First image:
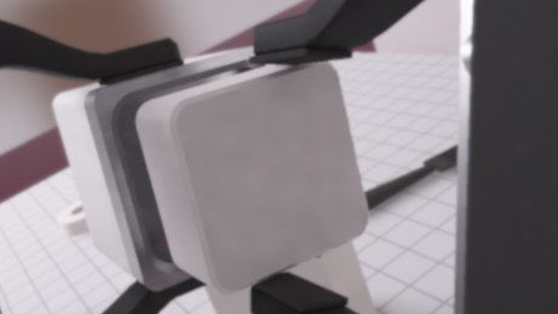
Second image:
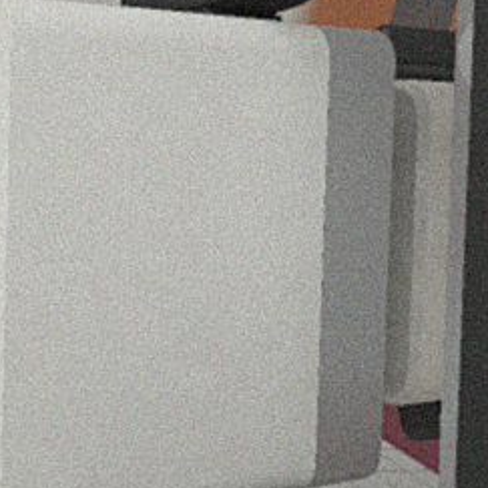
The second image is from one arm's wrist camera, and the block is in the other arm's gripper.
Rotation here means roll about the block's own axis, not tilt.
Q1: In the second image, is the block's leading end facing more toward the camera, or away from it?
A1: Toward
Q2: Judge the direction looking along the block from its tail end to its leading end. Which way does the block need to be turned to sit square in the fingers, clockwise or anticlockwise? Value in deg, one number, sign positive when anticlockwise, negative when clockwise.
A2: -16
